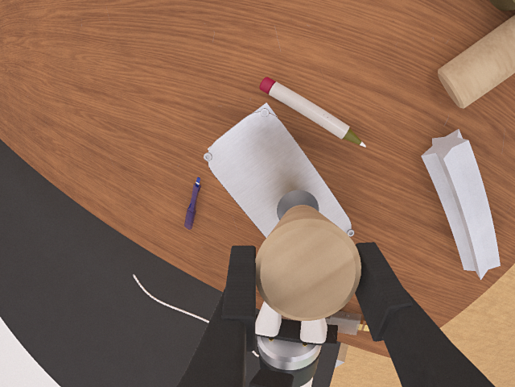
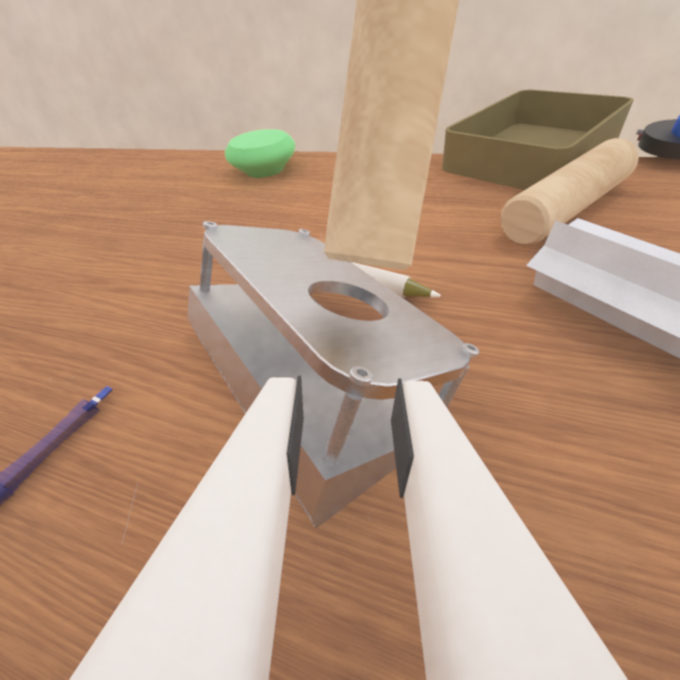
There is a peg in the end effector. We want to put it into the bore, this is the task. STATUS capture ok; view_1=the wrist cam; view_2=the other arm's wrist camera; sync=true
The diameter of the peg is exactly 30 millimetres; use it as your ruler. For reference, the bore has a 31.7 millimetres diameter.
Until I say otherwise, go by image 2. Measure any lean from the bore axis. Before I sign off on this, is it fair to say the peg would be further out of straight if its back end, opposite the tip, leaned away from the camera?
Yes

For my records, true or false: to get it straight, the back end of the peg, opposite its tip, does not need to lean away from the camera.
True

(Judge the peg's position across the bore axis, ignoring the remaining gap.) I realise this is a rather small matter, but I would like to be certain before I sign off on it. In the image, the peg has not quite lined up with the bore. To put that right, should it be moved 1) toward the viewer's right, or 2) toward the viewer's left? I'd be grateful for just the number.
2

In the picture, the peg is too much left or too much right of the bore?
Too much right

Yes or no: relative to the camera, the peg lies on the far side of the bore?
No

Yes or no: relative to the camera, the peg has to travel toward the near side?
No

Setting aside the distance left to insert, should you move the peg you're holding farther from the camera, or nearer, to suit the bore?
Farther

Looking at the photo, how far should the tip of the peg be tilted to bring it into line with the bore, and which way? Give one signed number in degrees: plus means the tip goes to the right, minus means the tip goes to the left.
-9°

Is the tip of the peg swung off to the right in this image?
Yes.
